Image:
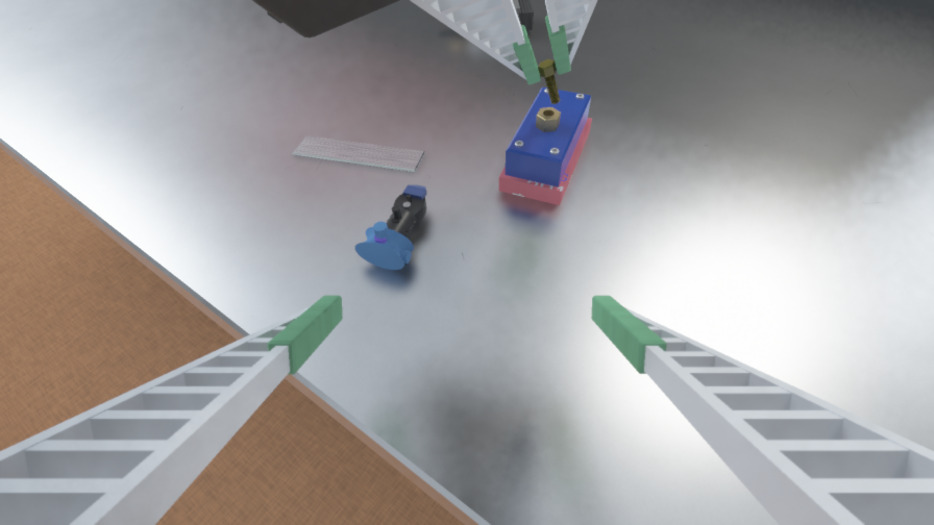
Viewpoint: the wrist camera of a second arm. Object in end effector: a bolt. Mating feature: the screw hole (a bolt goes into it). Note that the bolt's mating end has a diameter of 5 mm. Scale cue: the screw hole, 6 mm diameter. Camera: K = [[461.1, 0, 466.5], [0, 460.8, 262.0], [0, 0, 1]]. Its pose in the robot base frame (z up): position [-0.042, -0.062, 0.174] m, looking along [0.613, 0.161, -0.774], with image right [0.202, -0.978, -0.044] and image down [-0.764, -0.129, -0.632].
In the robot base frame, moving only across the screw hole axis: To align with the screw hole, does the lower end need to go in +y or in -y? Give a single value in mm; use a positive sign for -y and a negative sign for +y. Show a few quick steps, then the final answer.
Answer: Move right ≈ -2.9 mm, along [0.03, -1.00, 0.00]
Move away from the camera ≈ -1.4 mm, along [1.00, 0.03, 0.00]
y: -2.9 × -1.0 + -1.4 × 0.03 = 2.9 mm
So: -2.9

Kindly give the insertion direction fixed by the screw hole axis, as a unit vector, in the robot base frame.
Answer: [0.00, 0.00, -1.00]

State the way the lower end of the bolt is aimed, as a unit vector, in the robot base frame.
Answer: [0.05, -0.31, -0.95]

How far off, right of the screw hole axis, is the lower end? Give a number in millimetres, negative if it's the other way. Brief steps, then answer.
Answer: Lower end at (555, 101), screw hole at (548, 113)
Gap along the axis ≈ 6.1 mm
Pushed straight in, it lands at (554, 111)
Its miss has a component of 5.6 px right
Scale that way ≈ 1.92 px/mm
Offset = 5.6 / 1.92 = 2.9 mm
So: 2.9

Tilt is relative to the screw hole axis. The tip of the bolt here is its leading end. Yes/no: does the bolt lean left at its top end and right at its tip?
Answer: yes
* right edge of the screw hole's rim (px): (554, 113)
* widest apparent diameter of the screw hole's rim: 11 px
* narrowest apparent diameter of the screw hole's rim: 6 px
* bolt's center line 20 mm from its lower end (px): (546, 66)
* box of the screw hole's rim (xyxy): [543, 109, 554, 116]
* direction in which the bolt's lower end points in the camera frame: [0.35, 0.60, 0.72]
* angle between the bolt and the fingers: 40°
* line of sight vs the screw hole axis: 57°
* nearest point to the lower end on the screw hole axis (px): (549, 102)
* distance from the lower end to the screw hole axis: 3.2 mm
